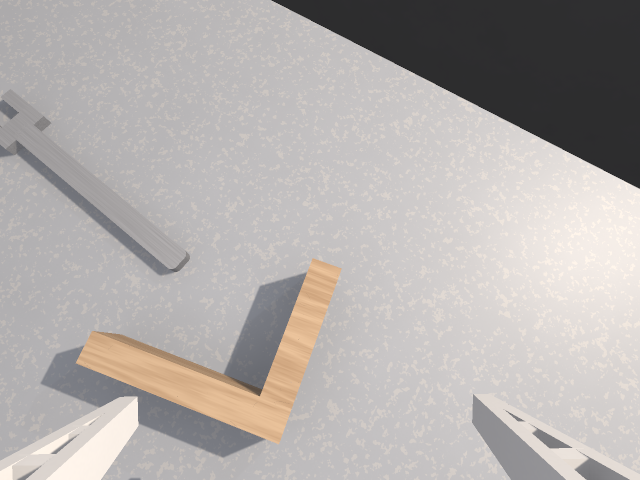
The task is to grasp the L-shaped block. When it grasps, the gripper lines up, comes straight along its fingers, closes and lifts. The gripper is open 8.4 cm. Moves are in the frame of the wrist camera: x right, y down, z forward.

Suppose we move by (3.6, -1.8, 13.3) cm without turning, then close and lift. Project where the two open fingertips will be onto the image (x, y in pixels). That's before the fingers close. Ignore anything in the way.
(304, 283) and (448, 283)

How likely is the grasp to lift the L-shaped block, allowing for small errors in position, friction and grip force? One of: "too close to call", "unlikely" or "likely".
unlikely

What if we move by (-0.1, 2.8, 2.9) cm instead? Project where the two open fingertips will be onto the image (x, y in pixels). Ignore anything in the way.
(175, 460) and (435, 457)

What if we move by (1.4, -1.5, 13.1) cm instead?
(264, 288) and (411, 288)

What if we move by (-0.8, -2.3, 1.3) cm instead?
(132, 310) and (428, 310)

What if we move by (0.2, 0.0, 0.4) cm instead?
(152, 404) and (472, 401)

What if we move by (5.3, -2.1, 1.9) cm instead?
(346, 312) and (624, 312)

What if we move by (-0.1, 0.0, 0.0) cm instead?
(133, 411) and (468, 408)
